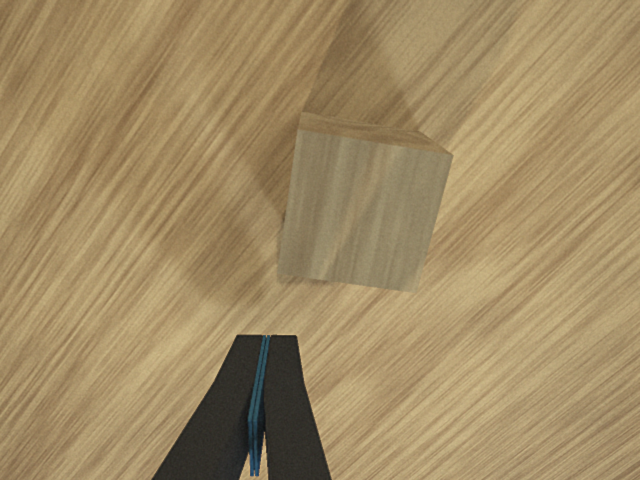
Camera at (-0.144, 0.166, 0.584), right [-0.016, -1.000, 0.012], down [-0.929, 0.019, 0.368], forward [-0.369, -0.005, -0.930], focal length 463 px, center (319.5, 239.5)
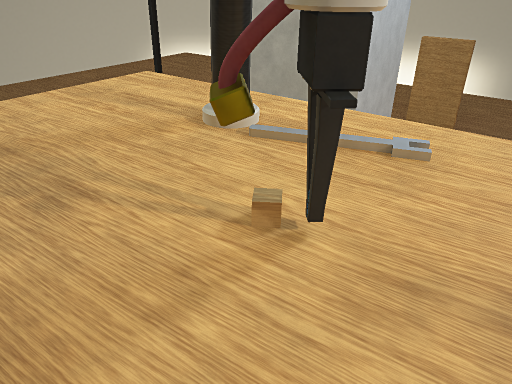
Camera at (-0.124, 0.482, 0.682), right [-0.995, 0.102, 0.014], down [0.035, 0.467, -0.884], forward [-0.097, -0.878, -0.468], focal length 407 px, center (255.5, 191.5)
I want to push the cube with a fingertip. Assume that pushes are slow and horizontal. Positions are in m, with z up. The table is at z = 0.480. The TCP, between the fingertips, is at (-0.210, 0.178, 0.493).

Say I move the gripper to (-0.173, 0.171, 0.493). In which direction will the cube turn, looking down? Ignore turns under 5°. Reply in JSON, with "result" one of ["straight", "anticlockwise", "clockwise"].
{"result": "clockwise"}
